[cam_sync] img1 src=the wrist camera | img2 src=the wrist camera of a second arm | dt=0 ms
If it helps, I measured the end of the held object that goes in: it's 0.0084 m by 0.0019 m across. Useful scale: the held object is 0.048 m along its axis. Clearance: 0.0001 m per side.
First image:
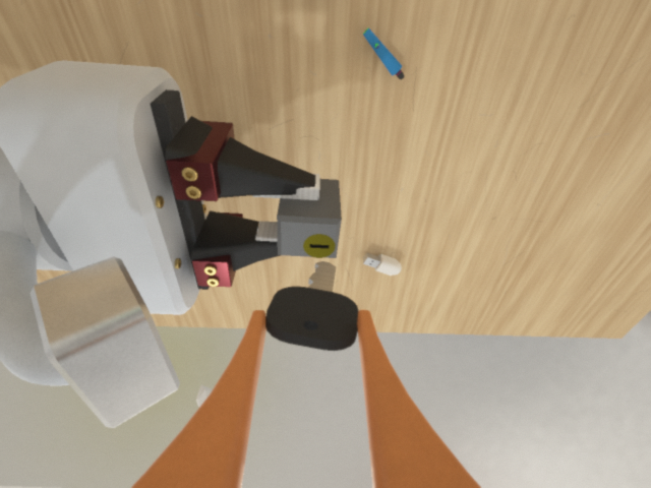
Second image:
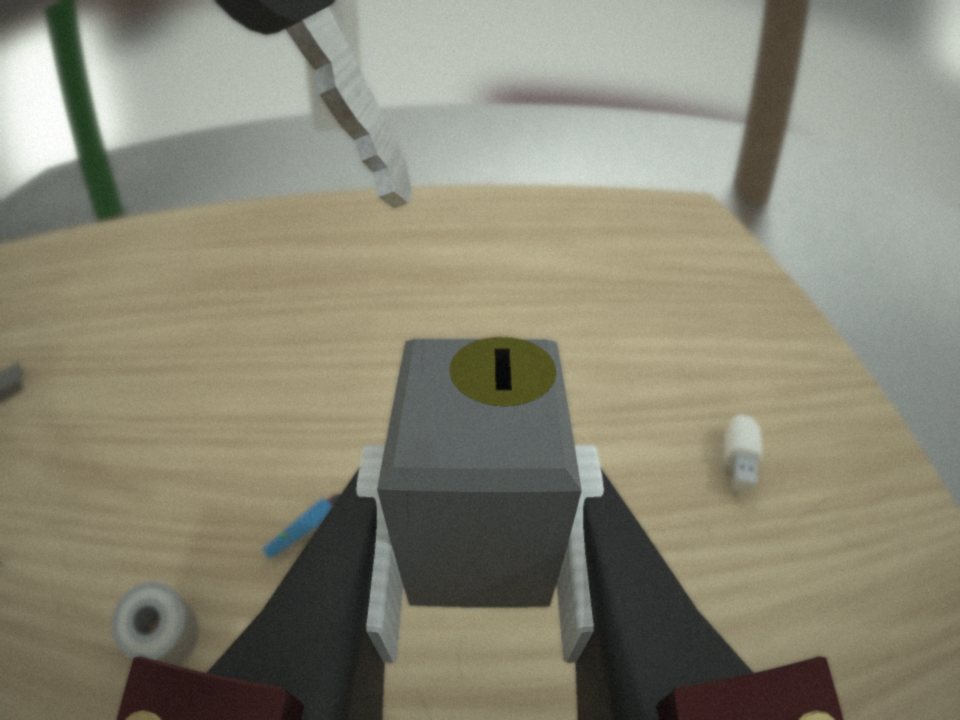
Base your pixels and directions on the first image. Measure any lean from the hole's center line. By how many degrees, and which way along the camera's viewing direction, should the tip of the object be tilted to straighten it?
21° toward the camera

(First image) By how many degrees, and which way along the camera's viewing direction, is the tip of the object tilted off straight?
21° away from the camera

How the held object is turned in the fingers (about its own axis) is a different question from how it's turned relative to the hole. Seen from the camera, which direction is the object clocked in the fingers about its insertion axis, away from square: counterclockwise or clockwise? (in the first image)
clockwise

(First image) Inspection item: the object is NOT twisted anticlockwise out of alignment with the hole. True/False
True

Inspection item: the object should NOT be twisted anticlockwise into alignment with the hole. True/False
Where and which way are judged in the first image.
False

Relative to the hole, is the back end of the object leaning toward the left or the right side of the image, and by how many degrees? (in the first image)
Toward the left side, 6 degrees

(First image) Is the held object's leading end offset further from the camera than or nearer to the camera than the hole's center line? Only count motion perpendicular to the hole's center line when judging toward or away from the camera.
nearer

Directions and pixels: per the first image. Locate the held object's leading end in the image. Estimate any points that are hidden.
(325, 264)

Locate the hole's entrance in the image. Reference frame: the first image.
(319, 246)

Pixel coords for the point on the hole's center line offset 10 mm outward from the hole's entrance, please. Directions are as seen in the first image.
(319, 261)

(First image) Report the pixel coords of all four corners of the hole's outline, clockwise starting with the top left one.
(309, 244), (329, 245), (328, 248), (309, 247)

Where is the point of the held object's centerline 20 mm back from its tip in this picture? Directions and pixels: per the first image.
(319, 288)

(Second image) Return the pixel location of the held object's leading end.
(403, 200)

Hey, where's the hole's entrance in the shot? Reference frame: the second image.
(502, 368)

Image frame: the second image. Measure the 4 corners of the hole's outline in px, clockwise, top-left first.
(494, 348), (509, 349), (512, 390), (495, 390)

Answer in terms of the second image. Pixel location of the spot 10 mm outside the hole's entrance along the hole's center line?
(505, 306)

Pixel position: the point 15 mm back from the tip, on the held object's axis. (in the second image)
(342, 84)

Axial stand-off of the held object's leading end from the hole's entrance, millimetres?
23 mm

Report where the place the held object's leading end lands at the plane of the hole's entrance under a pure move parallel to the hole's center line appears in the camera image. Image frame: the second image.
(417, 360)

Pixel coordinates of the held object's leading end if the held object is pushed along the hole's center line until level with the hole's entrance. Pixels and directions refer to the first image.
(324, 225)

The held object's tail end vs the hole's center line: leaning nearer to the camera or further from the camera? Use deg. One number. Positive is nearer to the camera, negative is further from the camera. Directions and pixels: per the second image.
6
